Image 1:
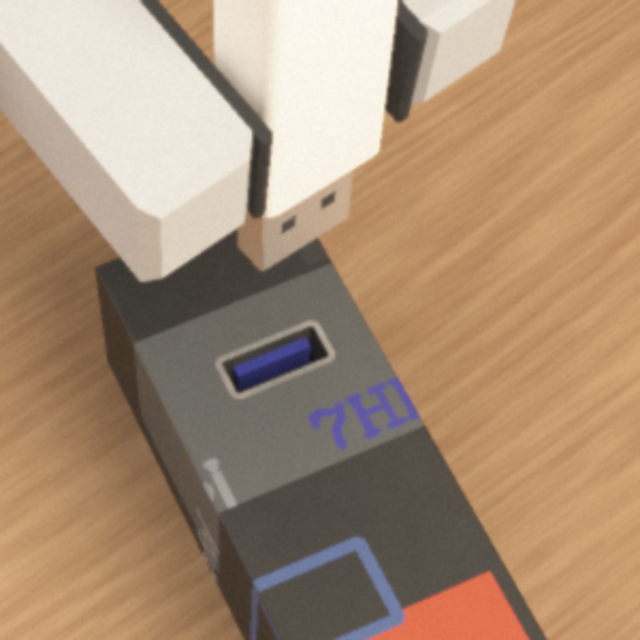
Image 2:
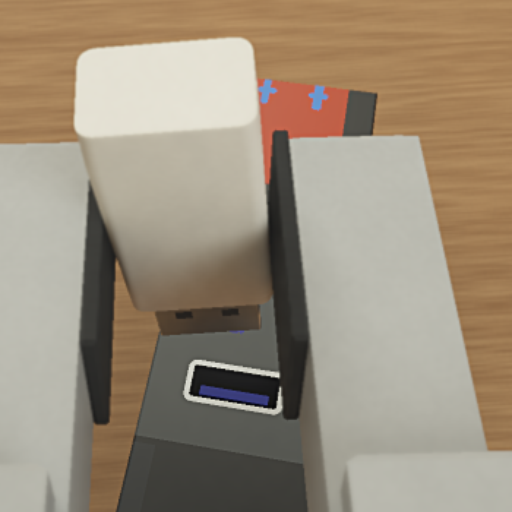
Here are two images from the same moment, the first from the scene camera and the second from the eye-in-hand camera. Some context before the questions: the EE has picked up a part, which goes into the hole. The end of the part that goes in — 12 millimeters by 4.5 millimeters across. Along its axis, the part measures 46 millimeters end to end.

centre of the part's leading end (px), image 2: (210, 316)
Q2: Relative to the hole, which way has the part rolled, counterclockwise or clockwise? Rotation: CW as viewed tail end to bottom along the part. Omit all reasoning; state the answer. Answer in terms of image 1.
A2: counterclockwise
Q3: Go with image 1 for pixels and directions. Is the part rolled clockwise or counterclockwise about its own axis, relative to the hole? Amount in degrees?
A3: counterclockwise, 12.4 degrees
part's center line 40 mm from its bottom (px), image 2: (173, 129)
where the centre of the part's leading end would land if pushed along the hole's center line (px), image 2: (215, 396)
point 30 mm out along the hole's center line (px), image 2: (232, 278)
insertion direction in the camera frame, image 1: [0.03, 0.41, 0.91]
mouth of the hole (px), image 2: (234, 386)
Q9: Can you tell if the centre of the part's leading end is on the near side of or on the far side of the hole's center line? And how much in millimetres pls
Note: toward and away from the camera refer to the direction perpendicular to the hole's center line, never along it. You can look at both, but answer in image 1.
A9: far side, 3 mm
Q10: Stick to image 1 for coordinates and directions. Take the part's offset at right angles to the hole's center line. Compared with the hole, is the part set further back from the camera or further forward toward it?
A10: Further back
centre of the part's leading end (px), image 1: (293, 232)
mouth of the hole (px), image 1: (275, 359)
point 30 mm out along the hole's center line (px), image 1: (282, 221)
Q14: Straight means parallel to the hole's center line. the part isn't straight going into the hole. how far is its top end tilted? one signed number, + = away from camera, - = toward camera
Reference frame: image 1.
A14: +4.8°
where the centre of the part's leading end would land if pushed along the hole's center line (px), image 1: (286, 339)
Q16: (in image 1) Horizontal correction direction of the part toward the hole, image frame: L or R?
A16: L
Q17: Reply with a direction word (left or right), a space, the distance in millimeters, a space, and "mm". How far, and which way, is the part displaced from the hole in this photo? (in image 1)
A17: right 1 mm
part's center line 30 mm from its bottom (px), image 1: (304, 33)
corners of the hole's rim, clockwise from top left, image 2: (195, 364), (281, 378), (276, 410), (188, 395)
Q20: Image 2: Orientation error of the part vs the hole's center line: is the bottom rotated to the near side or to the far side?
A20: far side
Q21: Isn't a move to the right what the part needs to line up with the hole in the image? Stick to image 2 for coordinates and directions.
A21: Yes
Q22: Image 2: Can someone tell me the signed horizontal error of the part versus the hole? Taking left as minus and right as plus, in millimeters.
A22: -3 mm
